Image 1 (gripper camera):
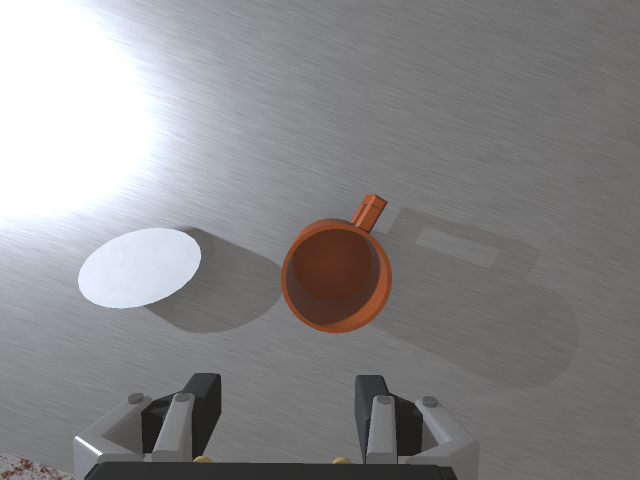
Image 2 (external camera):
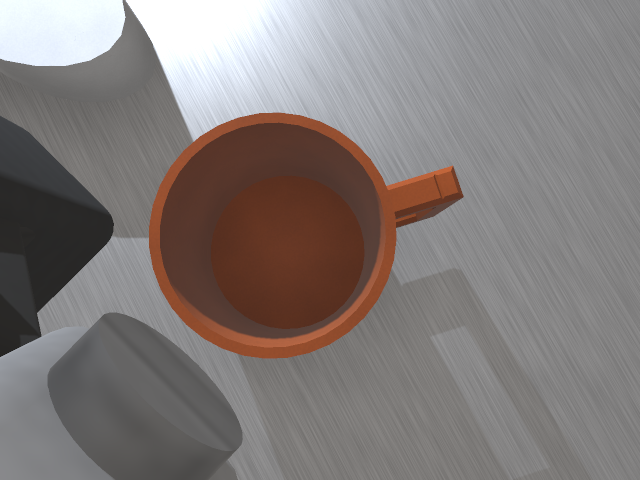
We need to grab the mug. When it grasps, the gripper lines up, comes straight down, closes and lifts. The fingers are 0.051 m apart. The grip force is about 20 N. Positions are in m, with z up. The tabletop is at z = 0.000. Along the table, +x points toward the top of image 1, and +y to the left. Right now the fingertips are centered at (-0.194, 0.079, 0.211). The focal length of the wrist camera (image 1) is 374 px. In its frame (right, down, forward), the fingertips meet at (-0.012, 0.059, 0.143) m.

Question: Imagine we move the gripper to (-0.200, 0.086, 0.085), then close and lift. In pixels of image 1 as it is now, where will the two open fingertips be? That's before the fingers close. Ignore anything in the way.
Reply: (256, 311) and (327, 312)

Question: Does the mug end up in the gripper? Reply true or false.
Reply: false

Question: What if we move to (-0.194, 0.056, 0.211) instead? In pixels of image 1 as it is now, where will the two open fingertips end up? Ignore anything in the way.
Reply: (280, 393) and (413, 395)

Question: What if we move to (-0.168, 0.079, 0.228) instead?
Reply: (206, 344) and (360, 346)

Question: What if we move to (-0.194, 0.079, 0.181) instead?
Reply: (238, 358) and (348, 360)

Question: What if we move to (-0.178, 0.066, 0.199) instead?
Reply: (259, 340) and (382, 342)

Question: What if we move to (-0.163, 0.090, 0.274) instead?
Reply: (84, 406) and (331, 409)

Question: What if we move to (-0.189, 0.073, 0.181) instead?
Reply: (251, 348) and (361, 350)

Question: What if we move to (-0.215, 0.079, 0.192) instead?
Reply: (234, 415) and (349, 417)

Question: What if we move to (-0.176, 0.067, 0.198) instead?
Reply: (256, 336) and (379, 337)
